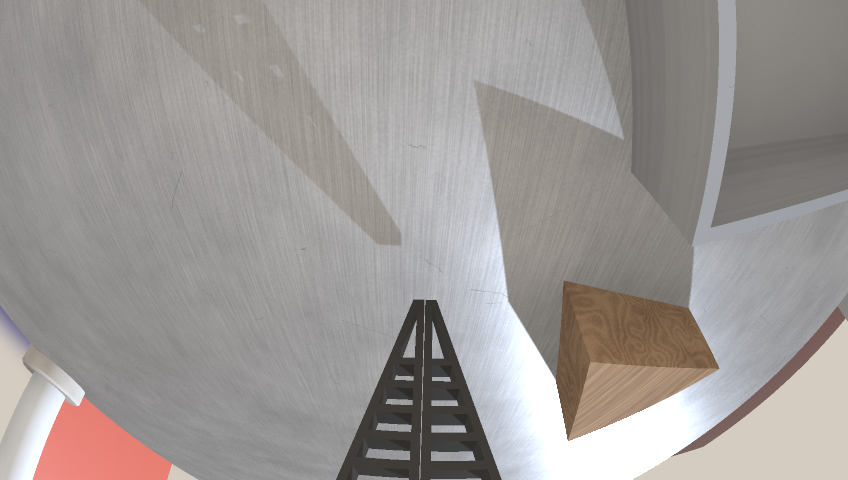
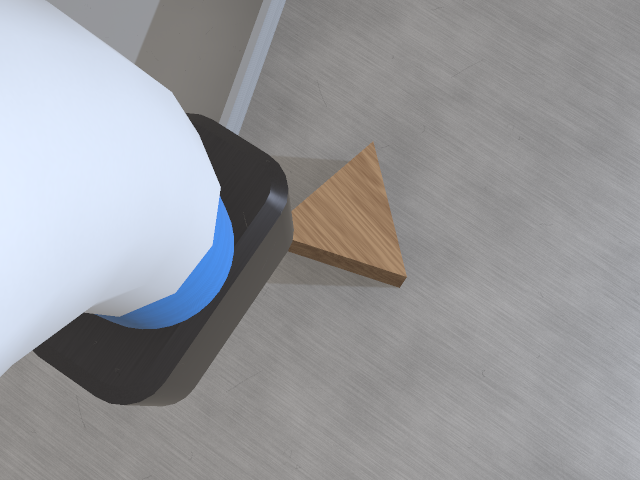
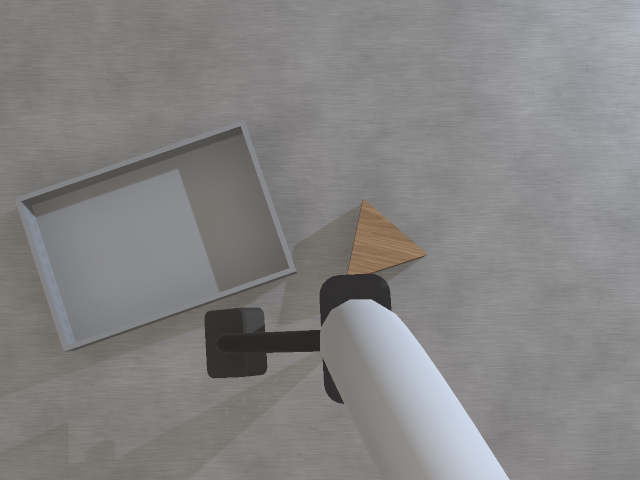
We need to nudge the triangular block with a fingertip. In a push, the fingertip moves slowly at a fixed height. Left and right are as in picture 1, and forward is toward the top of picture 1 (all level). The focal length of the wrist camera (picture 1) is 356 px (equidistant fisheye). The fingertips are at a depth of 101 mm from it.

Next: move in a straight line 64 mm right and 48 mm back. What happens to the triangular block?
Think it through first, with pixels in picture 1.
The push goes from [424, 304] to [580, 377].
In picture 1, it goes mostly right.
The center of mass is at [618, 362]. Projected to the push's height, it's at [613, 348].
The push's line passes below the center of mass.
Pushing right, below the center of mass, turns it counterclockwise.
Answer: It slides, and turns counterclockwise by about 25° (seen from above).
